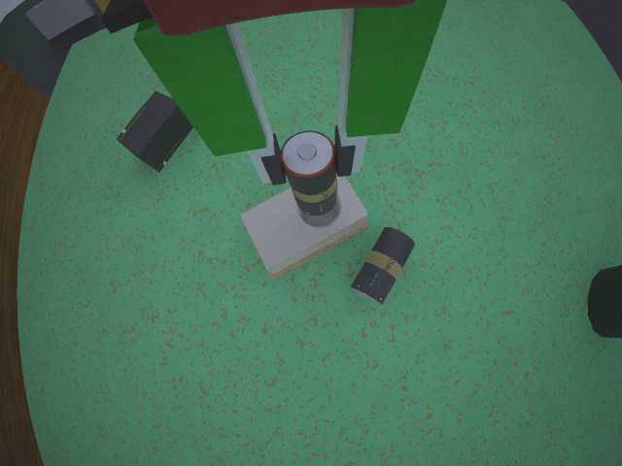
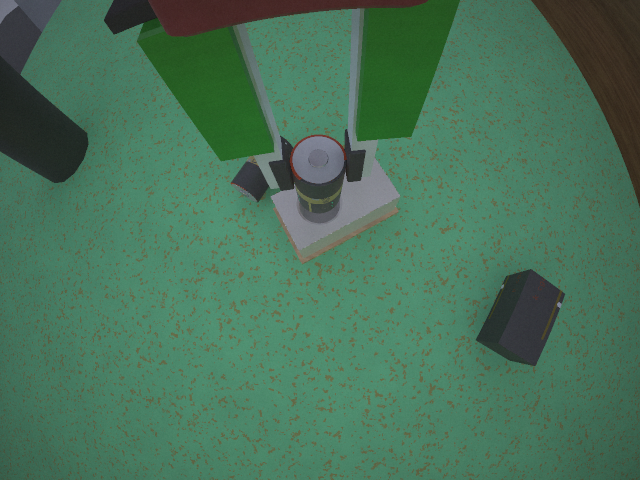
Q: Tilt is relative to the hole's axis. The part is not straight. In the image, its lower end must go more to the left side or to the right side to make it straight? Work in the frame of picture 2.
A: right
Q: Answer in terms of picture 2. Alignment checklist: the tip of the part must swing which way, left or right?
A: right
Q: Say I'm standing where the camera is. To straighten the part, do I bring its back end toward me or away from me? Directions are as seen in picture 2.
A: Away
